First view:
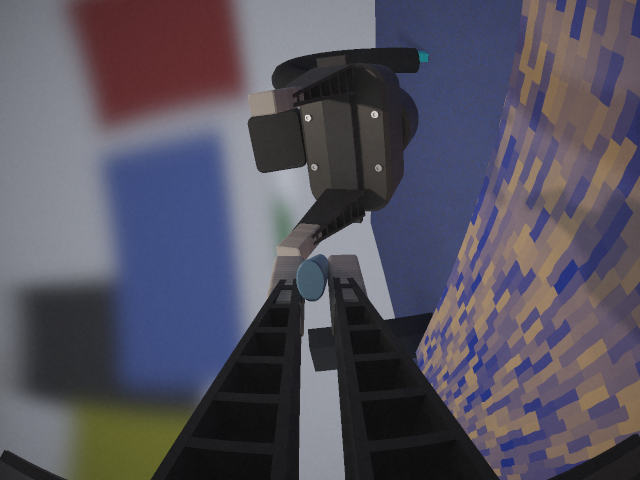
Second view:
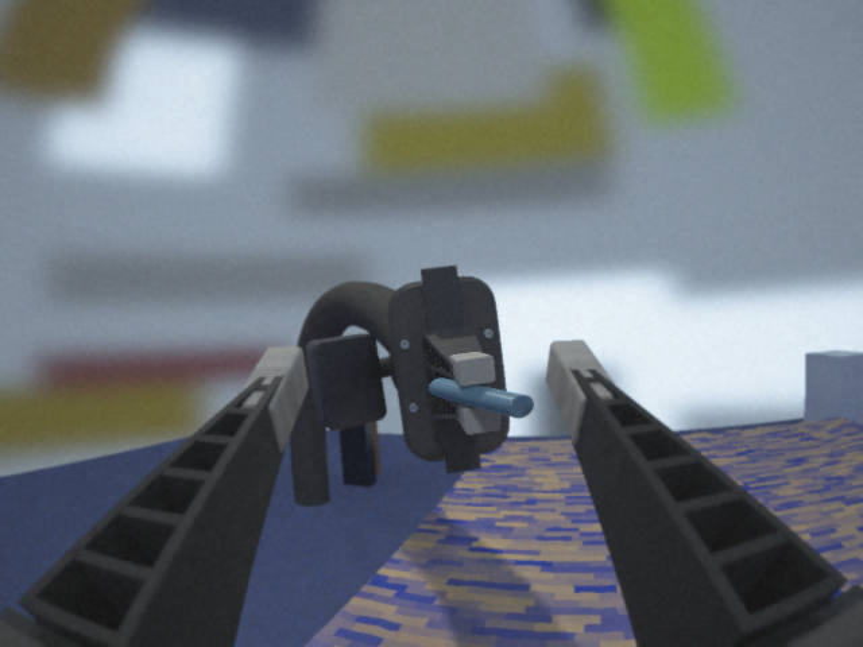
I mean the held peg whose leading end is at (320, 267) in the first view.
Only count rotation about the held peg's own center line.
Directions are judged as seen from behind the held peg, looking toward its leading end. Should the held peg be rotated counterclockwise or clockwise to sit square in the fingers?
Clockwise

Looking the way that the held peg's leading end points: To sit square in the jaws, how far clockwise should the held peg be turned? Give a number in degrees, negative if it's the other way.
5

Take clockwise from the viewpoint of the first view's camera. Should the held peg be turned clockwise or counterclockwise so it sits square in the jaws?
Clockwise
